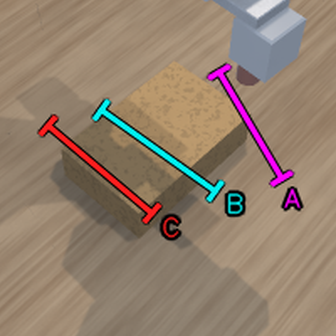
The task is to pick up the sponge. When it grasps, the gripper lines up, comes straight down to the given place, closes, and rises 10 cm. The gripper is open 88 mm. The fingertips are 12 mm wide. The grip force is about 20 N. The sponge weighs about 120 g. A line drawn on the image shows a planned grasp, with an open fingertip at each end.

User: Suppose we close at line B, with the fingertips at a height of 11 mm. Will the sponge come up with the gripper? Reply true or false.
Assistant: true
